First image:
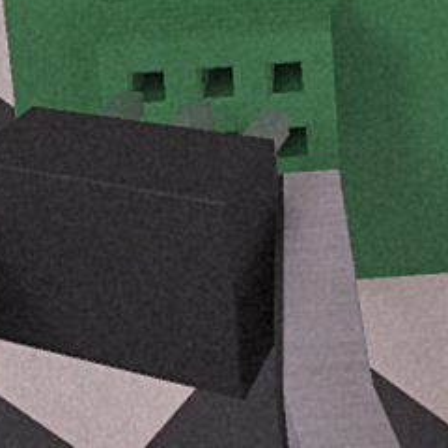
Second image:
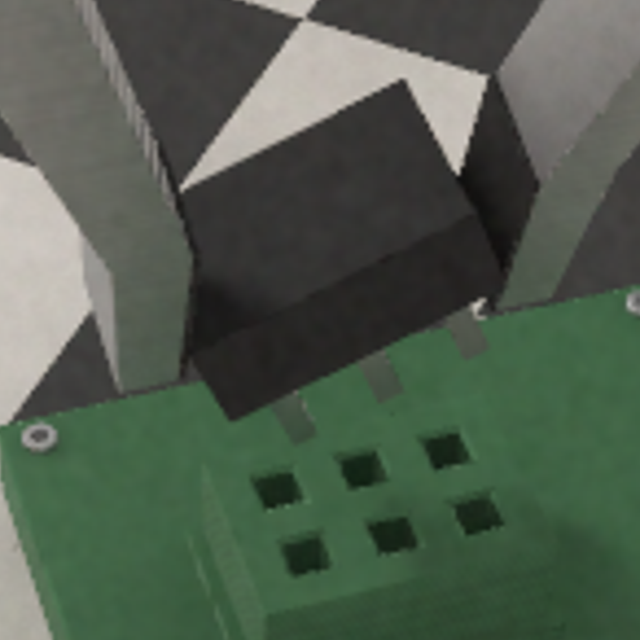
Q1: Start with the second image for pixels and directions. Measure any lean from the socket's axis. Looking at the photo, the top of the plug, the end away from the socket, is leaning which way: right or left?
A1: left

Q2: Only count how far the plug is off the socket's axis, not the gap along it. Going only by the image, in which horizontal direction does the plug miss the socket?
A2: Leftward

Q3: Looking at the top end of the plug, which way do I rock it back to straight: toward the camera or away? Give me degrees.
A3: Away from the camera, 8.5°

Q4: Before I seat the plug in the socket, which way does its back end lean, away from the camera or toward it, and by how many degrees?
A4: Toward the camera, by 8.5 degrees.

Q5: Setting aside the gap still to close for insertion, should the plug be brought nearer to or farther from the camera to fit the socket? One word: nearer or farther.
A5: nearer

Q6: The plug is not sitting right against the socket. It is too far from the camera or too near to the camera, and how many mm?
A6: Too far from the camera, by 6 mm.
